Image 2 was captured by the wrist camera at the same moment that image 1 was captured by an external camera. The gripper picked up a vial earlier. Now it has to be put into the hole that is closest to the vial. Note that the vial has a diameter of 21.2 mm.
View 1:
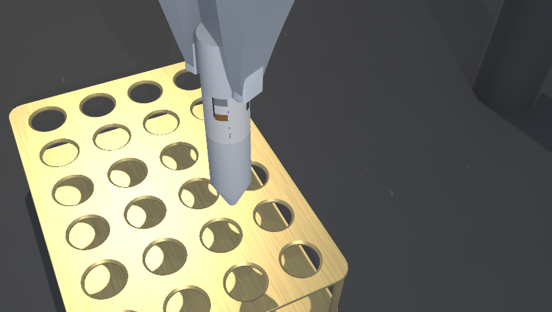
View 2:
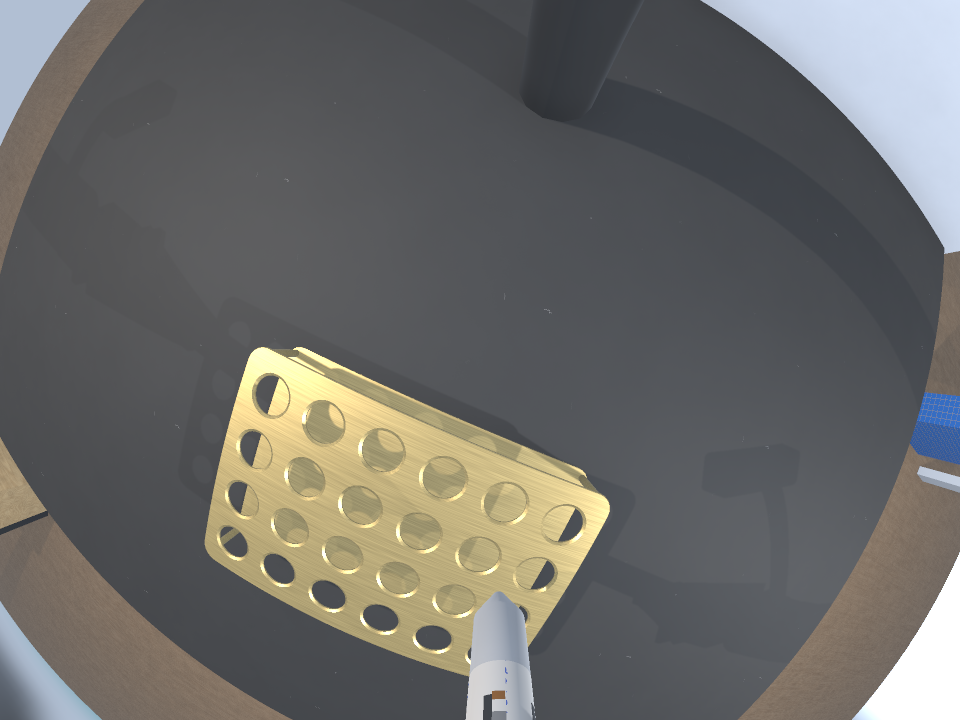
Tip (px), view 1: (232, 201)
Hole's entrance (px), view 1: (221, 234)
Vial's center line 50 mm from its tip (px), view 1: (228, 134)
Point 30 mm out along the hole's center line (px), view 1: (219, 203)
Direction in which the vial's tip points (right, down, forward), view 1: [-0.01, 0.69, 0.72]
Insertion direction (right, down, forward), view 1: [-0.05, 0.67, 0.74]
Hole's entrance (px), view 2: (478, 556)
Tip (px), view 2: (498, 595)
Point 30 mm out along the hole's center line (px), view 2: (478, 586)
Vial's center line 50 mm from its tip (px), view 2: (499, 671)
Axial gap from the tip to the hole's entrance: 39.1 mm
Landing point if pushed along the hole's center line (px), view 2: (495, 555)
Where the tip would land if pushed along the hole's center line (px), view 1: (232, 242)
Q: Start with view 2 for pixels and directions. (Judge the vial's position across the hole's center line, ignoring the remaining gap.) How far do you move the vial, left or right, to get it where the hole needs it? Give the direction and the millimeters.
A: 9.1 mm left
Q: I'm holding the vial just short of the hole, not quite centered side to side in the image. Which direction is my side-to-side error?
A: Rightward.
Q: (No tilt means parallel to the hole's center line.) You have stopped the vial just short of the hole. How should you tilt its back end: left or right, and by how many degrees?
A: Right, 2°
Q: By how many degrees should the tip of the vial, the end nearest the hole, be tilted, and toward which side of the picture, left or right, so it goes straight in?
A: 2° to the left
